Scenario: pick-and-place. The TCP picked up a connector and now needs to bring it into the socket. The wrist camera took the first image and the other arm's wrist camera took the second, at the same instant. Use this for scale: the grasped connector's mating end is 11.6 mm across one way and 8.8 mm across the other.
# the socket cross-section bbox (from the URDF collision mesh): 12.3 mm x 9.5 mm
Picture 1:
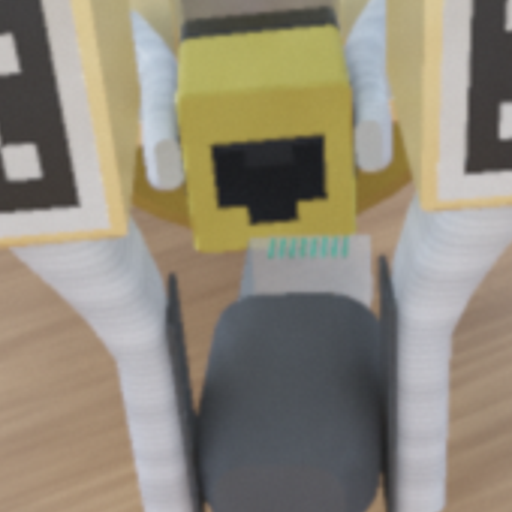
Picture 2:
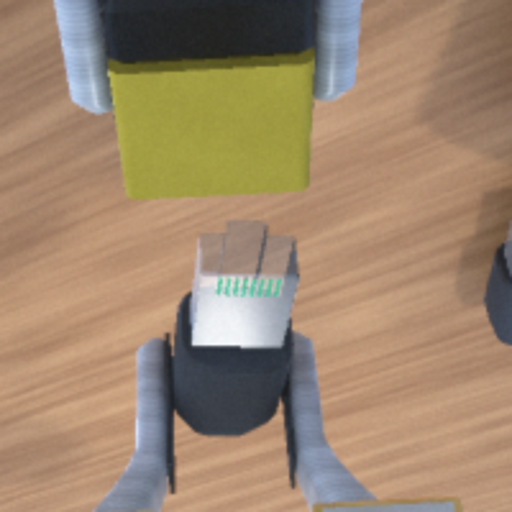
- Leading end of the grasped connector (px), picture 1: [311, 265]
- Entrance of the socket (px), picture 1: [269, 172]
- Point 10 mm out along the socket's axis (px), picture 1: [272, 214]
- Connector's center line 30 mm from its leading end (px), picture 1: [286, 466]
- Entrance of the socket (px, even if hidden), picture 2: [214, 139]
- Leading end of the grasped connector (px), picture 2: [249, 253]
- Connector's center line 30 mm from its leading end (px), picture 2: [224, 386]
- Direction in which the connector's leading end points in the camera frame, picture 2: [0.07, -0.63, -0.78]
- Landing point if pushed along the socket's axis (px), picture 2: [246, 130]
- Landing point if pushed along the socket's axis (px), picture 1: [301, 178]

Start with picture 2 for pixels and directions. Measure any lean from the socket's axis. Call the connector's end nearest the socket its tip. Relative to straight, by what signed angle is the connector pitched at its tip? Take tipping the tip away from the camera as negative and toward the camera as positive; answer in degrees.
+3°

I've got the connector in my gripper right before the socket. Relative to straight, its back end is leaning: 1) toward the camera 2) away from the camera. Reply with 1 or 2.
2

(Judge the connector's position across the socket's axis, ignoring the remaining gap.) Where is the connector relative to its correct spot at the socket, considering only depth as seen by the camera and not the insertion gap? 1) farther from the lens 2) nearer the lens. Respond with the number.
1

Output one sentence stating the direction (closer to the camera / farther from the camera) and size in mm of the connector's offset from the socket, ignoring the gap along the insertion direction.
The connector is 1.1 mm farther from the camera.

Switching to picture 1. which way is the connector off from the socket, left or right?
right
